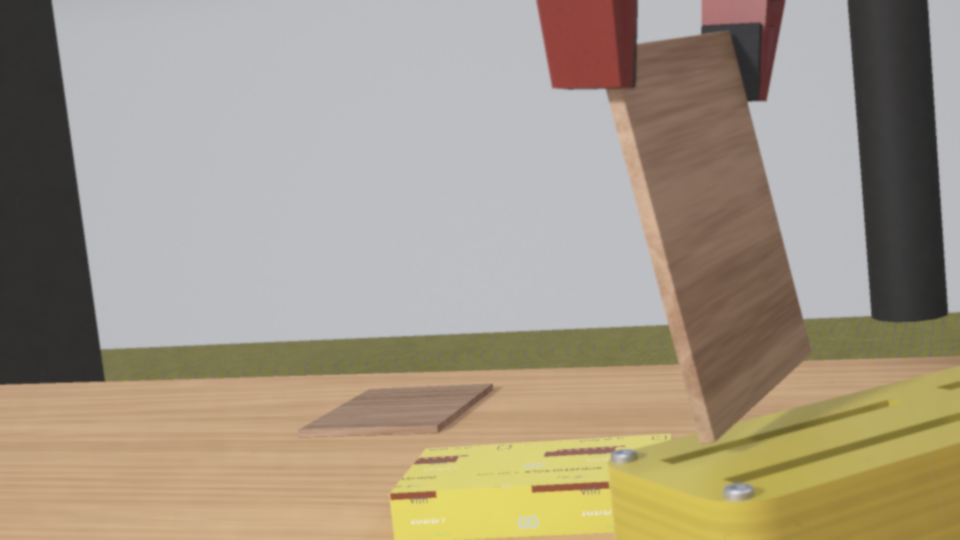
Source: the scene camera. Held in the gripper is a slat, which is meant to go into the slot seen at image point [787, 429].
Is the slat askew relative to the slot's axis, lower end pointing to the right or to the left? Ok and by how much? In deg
right, 9.4 deg
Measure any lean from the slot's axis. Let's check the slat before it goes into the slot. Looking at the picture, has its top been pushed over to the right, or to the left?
Left
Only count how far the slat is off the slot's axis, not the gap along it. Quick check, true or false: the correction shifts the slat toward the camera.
True
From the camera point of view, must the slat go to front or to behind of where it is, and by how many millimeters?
To front, 8.1 mm
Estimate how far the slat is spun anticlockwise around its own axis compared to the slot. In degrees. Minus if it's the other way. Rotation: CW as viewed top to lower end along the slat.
28.5
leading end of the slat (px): (761, 394)
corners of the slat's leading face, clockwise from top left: (700, 444), (799, 355), (812, 353), (715, 442)
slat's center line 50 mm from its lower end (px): (706, 182)
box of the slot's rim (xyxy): [659, 399, 903, 464]
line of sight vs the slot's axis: 75.5 deg
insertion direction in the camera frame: [0.11, 0.99, 0.10]
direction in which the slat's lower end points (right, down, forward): [0.27, 0.96, 0.08]
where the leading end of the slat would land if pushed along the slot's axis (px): (763, 421)
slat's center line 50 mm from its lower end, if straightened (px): (743, 175)
